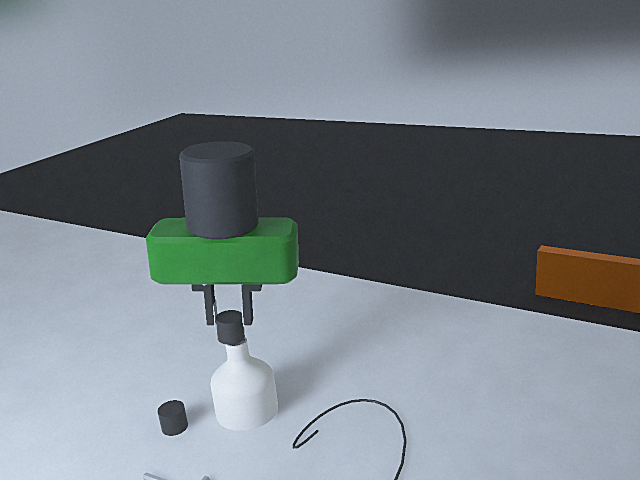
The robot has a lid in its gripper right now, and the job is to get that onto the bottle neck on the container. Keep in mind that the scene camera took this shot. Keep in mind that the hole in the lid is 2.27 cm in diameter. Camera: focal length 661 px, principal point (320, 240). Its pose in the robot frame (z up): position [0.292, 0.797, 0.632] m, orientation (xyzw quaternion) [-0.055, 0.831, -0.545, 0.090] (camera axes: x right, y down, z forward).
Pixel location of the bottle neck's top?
(236, 341)

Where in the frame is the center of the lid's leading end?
(231, 337)

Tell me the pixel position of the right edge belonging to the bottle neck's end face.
(246, 339)

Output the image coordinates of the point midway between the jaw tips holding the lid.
(230, 322)

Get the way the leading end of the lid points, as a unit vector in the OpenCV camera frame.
[0.01, 0.92, 0.39]

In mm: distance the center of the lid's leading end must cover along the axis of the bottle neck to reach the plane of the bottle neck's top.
5.0 mm

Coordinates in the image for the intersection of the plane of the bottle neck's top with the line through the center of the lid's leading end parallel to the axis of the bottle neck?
(231, 341)

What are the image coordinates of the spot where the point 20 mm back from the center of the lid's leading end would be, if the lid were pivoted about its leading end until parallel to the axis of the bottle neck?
(228, 320)

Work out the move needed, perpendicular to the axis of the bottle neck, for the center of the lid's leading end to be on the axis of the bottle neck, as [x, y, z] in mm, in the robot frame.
[-3.9, -1.7, 0.0]

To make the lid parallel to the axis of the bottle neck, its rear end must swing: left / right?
Left

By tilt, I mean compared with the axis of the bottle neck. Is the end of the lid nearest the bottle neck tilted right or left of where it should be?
left

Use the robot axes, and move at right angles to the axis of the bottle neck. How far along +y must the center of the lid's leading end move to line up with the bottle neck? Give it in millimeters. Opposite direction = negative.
-1.7

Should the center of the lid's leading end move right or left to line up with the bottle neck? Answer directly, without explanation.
Right

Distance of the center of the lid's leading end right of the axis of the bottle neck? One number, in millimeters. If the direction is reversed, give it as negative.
-4.2

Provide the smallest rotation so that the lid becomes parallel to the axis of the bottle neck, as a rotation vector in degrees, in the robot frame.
[-1, 4, 0]
